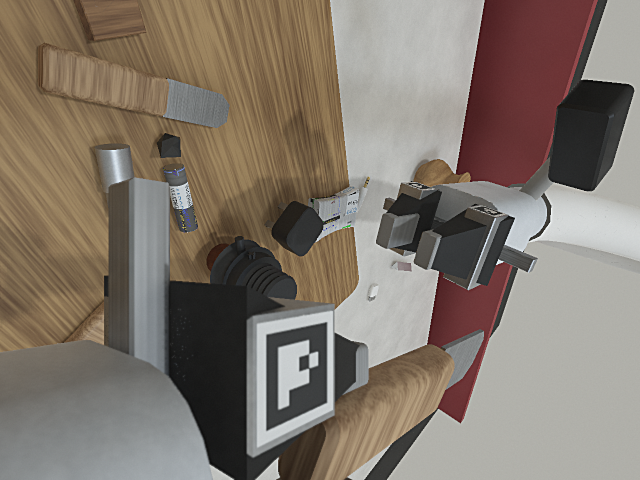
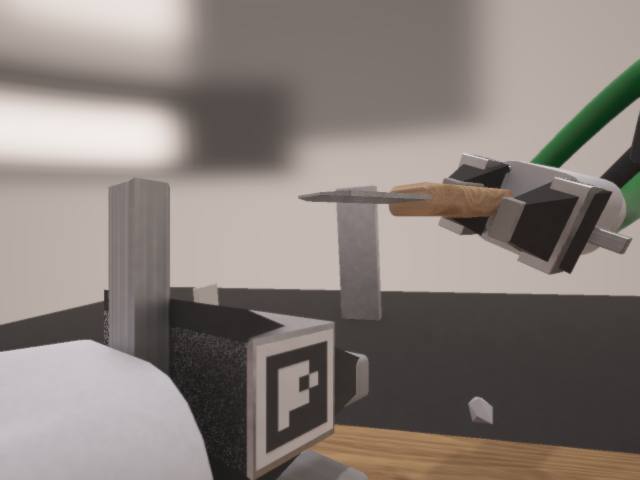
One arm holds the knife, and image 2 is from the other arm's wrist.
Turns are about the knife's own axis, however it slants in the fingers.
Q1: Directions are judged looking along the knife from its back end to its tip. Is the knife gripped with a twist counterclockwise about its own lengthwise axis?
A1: No
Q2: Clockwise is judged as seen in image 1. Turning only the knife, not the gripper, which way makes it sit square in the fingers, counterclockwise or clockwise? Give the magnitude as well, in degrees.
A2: 22° counterclockwise
